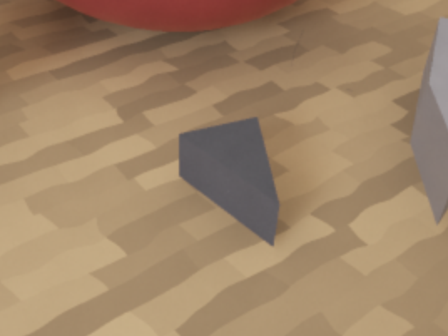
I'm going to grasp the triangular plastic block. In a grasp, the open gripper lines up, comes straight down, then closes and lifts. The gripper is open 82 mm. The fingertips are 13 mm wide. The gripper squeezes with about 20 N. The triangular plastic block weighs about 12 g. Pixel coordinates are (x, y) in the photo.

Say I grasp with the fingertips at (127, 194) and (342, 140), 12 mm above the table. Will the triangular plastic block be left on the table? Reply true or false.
false
